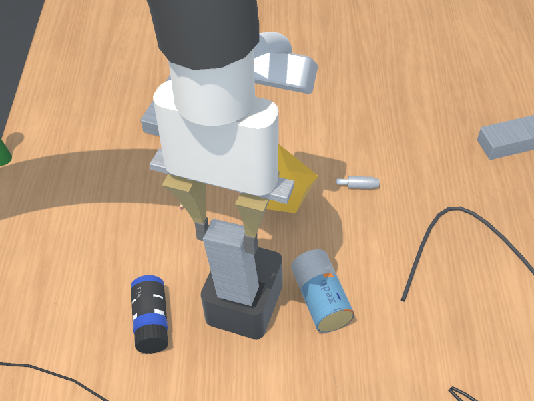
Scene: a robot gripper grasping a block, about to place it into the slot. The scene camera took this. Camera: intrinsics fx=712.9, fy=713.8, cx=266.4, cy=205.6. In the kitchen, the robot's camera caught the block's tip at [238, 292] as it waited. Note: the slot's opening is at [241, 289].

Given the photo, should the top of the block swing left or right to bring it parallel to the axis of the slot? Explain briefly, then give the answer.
Tip at [238, 292]
50 mm back along its center line: [230, 256]
If it were straight, that would be at [234, 257]
The difference has a component of 3.6 px left
At about 1.38 px/mm, that's 3.6 / 1.38 = 2.6 mm
Its top leans asin(2.6 / 50) = 3° that way, so its tip points right
Final answer: Right

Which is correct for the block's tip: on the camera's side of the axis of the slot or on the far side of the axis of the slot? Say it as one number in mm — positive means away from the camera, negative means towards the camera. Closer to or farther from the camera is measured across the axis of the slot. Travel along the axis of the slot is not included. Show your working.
Tip at [238, 292], slot at [241, 289]
Gap along the axis ≈ 5.0 mm
Pushed straight in, it lands at [238, 295]
Its miss has a component of 6.0 px towards the camera
Scale that way ≈ 1.1 px/mm
Offset = 6.0 / 1.1 = 5.5 mm
Final answer: -5.5

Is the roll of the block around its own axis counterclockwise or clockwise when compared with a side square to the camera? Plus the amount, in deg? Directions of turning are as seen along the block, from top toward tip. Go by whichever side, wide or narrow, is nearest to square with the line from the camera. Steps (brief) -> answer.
Across its tip, its midline runs from [222, 288] to [254, 296]
Square to the camera, that would run from [221, 296] to [254, 289]
So it's rolled about 30° clockwise
Final answer: 30° clockwise

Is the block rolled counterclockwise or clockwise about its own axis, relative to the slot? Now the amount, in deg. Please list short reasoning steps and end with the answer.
Across its tip, its midline runs from [222, 288] to [254, 296]
Matched to the slot, that would run from [222, 288] to [254, 296]
So it's rolled about 0°
Final answer: 0°

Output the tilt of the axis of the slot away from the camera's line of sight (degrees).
31

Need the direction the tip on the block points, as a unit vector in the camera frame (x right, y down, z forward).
[0.08, 0.62, 0.78]
